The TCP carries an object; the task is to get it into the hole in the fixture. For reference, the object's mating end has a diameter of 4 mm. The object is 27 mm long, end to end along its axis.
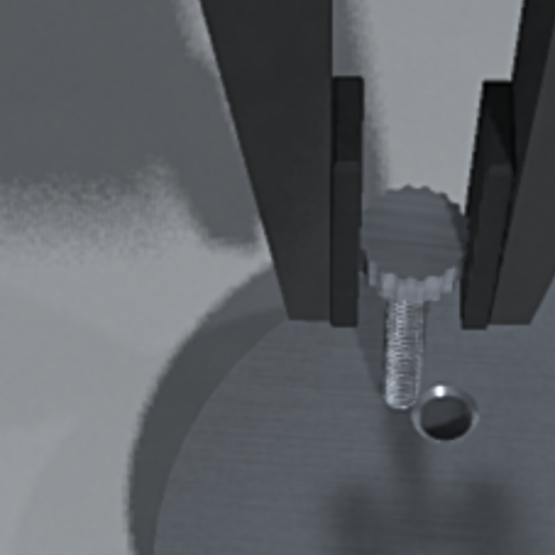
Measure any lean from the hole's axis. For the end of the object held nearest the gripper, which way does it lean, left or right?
right

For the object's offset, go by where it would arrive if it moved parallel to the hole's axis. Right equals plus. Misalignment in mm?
-4.6 mm

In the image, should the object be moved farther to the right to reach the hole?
Yes

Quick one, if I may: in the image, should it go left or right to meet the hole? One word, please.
right

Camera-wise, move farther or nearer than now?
Nearer

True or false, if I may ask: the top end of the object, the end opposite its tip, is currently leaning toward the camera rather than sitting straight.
True

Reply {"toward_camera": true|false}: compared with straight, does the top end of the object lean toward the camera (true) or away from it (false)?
{"toward_camera": true}
